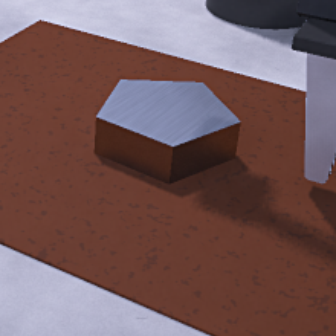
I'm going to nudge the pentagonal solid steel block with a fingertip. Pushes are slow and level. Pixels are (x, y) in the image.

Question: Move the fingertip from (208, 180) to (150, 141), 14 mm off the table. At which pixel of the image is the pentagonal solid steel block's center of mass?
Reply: (164, 126)

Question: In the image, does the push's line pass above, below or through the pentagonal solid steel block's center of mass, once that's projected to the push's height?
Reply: Below it

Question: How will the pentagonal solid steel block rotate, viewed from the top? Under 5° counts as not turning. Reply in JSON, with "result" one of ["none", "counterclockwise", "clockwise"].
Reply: {"result": "clockwise"}
